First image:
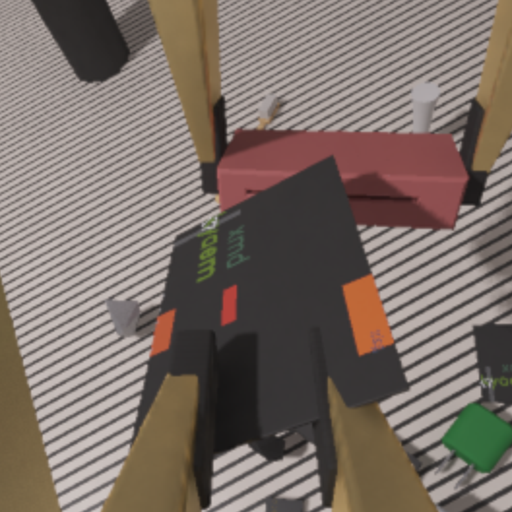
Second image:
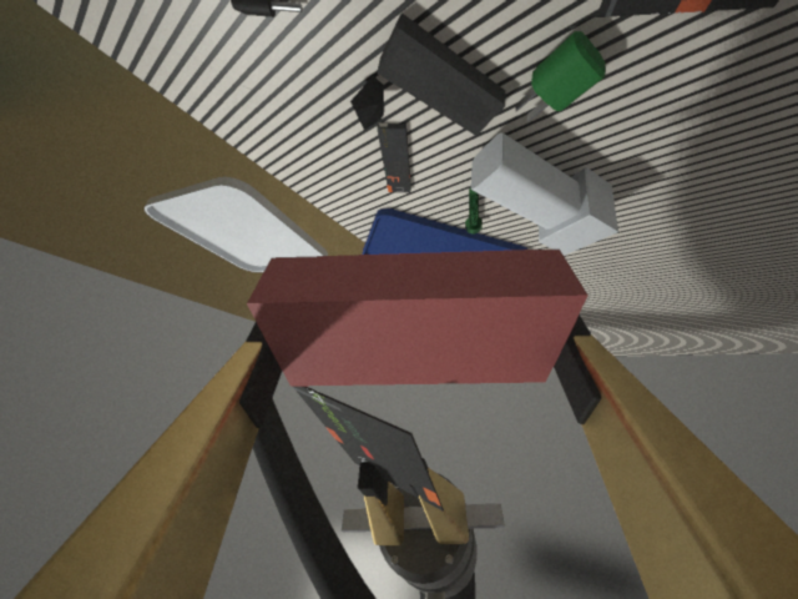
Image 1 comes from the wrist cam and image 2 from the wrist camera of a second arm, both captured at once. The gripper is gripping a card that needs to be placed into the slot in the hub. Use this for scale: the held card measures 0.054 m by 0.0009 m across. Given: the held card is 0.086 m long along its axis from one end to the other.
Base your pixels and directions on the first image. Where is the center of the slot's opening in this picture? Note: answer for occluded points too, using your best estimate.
(330, 196)

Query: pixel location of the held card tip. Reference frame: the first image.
(250, 198)

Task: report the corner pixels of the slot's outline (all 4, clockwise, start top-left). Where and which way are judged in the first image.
(249, 191), (415, 198), (414, 202), (250, 194)

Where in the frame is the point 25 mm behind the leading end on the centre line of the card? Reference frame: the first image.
(250, 243)

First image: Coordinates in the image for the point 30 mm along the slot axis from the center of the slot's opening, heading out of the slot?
(326, 248)

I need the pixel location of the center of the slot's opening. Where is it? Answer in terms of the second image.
(410, 365)

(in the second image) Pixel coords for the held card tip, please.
(342, 403)

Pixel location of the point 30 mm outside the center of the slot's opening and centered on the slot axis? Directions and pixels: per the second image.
(412, 411)

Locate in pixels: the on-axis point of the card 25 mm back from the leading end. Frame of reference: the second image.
(363, 434)

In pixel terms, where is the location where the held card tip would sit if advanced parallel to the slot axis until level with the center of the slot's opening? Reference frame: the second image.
(334, 381)

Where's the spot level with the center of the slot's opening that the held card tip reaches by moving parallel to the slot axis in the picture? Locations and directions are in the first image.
(256, 178)

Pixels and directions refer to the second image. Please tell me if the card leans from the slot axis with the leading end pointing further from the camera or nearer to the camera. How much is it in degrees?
2° further

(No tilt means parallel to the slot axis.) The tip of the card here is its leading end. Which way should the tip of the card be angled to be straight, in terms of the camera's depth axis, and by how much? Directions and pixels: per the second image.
Toward the camera, 2°

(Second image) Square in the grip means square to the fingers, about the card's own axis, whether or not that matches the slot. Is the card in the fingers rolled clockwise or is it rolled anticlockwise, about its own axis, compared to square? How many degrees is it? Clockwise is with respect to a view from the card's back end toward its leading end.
27° anticlockwise

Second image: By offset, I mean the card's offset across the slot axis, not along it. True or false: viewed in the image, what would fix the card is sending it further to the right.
True

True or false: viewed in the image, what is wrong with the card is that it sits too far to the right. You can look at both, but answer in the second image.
False

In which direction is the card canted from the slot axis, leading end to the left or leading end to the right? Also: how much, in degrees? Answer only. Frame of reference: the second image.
9° left

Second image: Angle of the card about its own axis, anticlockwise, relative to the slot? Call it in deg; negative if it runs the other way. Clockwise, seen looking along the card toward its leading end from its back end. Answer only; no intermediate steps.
+28

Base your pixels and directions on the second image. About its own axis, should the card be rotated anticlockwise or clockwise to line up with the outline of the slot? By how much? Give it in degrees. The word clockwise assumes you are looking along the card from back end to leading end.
28° clockwise

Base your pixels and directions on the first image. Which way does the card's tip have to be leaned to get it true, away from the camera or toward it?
Toward

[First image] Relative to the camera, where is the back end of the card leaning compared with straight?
Toward the camera
